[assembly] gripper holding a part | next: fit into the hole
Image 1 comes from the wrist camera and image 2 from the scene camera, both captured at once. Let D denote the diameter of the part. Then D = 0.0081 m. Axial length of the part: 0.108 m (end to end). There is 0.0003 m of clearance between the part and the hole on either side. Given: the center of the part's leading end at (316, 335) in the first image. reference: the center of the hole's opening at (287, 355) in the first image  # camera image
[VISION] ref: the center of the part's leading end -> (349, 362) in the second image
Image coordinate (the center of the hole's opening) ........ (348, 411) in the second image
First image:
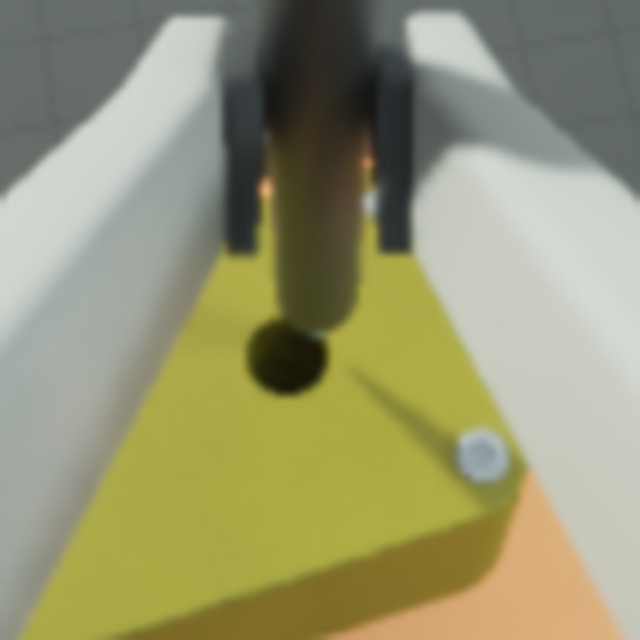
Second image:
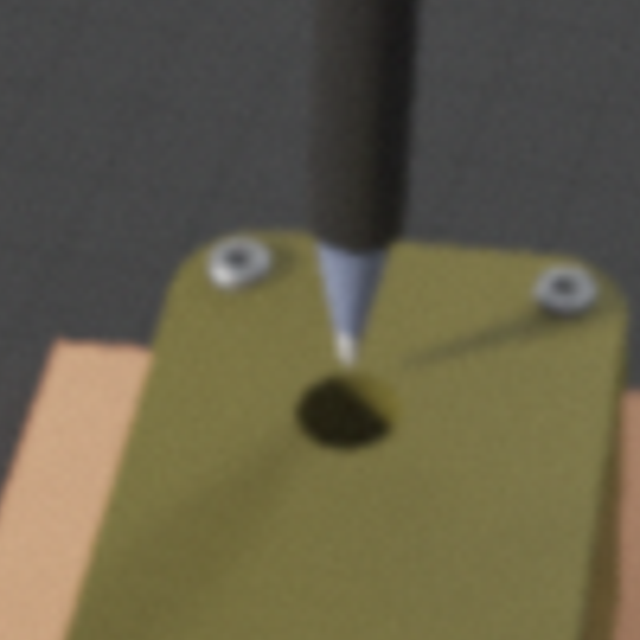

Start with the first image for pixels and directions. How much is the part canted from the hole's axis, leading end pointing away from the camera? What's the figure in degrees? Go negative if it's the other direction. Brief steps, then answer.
If it were straight, the part would be seen about 18° from end-on
It's seen about 15° from end-on
Its tail end leans 18 - 15 = 3° toward the camera, so its leading end points away from the camera
Answer: 3
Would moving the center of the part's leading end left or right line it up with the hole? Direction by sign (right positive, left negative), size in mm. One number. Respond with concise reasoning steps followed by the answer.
Leading end at (316, 335), hole at (287, 355)
Gap along the axis ≈ 2.3 mm
Pushed straight in, it lands at (316, 342)
Its miss has a component of 29.3 px right
Scale that way ≈ 9.83 px/mm
Offset = 29.3 / 9.83 = 3.0 mm
Answer: -3.0
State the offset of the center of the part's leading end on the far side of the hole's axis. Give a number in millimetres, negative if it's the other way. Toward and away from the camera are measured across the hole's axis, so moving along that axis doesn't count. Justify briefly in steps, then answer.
The first image: leading end at (316, 335), hole at (287, 355)
The second image: leading end at (349, 362), hole at (348, 411)
Let g be the gap along the axis, d the offset away from the first image's camera, and s the offset to the right in the first image
s ≈ 3.0 mm
In the first image it looks 1.9 mm out along the axis: 0.3 g + 0.95 d - 0.02 s = 1.9
In the second image it looks 3.9 mm out along the axis: 0.7 g + 0.33 d + 0.63 s = 3.9
Solving: g = 2.2 mm, d = 1.4 mm
Answer: 1.4
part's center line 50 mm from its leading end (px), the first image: (317, 176)
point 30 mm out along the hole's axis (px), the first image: (283, 252)
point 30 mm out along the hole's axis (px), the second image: (339, 130)
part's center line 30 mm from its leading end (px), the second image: (363, 86)
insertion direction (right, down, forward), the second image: [-0.02, 0.85, 0.53]
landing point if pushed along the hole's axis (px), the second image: (350, 382)
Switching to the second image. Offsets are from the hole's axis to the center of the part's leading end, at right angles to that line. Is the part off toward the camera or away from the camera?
away from the camera
